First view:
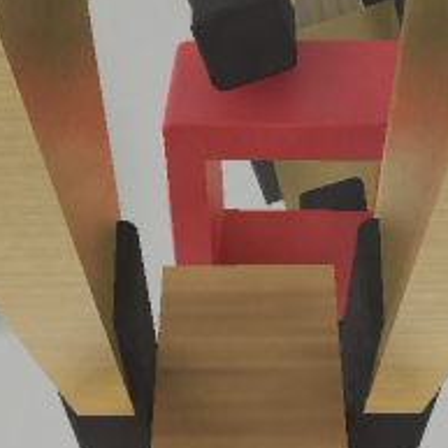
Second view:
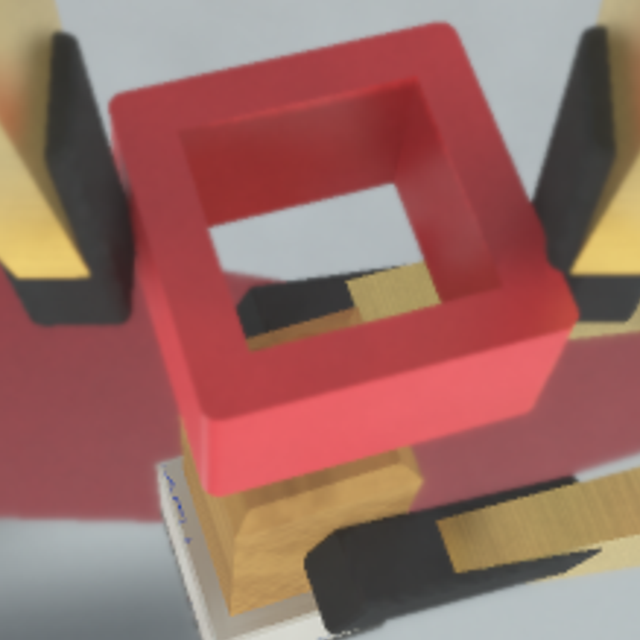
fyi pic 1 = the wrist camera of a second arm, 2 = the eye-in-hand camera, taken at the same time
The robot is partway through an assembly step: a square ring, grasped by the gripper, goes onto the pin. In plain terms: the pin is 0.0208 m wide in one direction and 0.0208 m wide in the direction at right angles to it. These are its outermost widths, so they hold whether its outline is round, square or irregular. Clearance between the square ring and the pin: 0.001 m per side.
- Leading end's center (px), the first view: (294, 231)
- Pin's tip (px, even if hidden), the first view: (248, 316)
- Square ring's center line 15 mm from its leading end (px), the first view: (298, 162)
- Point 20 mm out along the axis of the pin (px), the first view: (247, 219)
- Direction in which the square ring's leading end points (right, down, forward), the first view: [-0.08, 0.79, -0.61]
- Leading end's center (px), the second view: (322, 304)
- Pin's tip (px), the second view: (299, 412)
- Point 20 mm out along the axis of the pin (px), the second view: (312, 343)
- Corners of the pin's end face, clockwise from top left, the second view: (199, 364), (348, 320), (401, 462), (248, 509)
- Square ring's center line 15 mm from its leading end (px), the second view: (334, 227)
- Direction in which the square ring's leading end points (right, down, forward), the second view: [-0.05, 0.41, 0.91]
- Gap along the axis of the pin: 1.27 cm
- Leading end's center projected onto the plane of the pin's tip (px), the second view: (313, 350)
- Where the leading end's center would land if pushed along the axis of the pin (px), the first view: (296, 295)
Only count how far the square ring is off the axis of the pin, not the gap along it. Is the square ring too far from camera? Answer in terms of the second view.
Yes
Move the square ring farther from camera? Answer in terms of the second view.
No
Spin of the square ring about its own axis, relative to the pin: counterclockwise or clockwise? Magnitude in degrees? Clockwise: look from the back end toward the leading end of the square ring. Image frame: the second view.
Clockwise, 2 degrees
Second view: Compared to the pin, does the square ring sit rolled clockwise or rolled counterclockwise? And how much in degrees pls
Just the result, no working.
Clockwise, 2 degrees
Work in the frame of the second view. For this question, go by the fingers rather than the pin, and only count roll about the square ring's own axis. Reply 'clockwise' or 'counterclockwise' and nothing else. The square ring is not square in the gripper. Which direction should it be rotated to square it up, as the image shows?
clockwise
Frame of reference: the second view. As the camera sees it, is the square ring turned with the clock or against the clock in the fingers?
against
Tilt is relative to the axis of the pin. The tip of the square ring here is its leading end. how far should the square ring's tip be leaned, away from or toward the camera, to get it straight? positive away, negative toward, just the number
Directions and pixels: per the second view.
+4°
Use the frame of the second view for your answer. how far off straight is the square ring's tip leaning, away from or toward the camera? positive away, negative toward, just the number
-4°
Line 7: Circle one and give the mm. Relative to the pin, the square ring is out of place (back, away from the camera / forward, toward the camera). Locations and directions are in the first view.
Forward, toward the camera, 3.5 mm
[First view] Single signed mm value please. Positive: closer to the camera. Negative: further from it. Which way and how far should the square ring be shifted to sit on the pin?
-3.5
